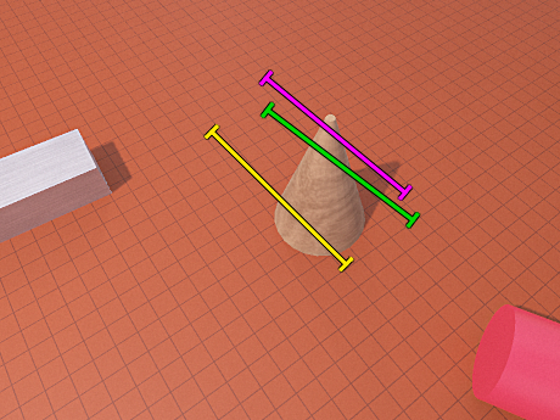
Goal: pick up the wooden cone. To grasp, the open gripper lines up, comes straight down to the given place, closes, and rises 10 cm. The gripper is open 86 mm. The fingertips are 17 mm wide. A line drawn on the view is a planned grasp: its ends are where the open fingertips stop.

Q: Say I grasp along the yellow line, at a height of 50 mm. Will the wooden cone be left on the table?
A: Yes
